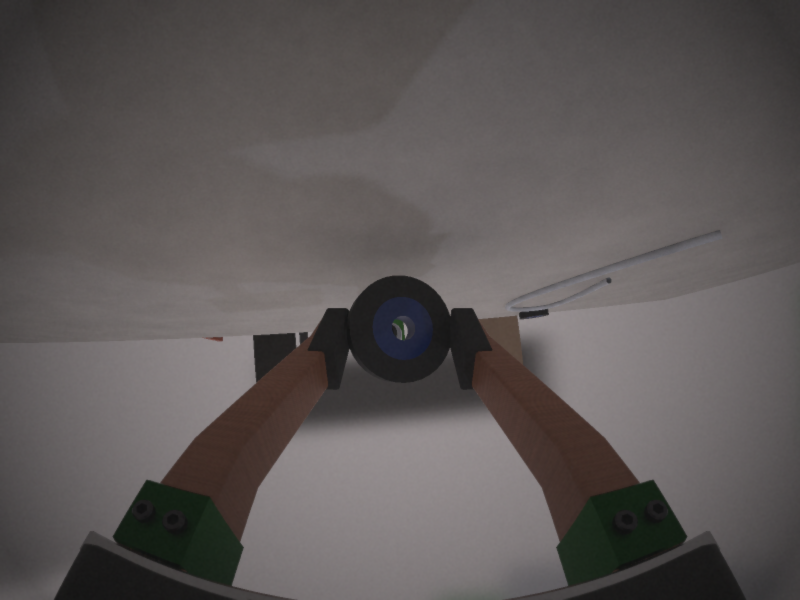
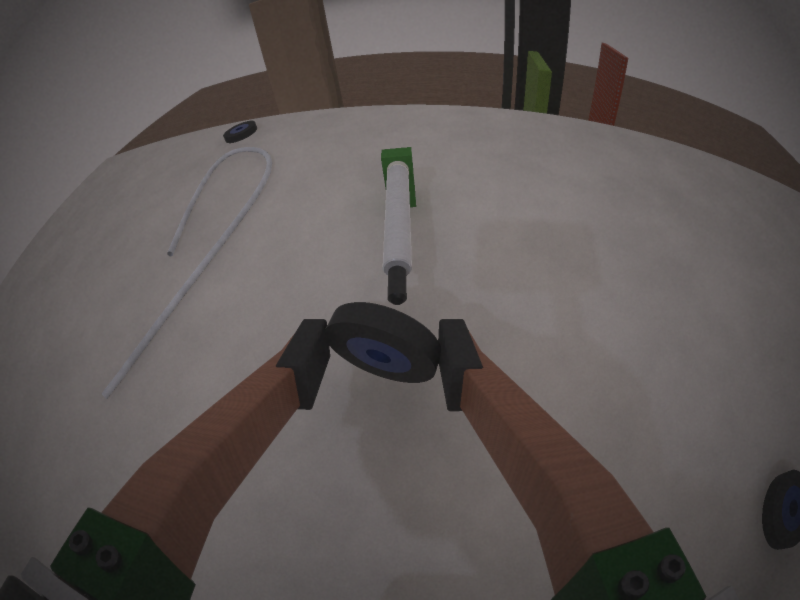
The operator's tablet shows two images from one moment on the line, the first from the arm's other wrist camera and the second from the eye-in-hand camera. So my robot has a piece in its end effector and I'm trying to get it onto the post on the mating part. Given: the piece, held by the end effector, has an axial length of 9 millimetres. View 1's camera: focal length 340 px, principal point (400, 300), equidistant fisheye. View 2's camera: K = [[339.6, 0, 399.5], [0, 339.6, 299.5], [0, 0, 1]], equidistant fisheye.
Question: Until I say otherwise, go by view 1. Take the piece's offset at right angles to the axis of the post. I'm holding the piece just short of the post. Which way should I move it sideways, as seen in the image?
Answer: Left.

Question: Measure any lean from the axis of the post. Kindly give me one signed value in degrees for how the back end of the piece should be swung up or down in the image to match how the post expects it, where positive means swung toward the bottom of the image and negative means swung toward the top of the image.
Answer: +3°

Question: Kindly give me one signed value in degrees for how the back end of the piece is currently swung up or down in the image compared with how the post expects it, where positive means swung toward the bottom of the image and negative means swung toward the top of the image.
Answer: -3°

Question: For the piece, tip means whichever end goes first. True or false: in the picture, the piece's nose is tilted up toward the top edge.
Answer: False

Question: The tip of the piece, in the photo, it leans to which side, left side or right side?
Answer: left
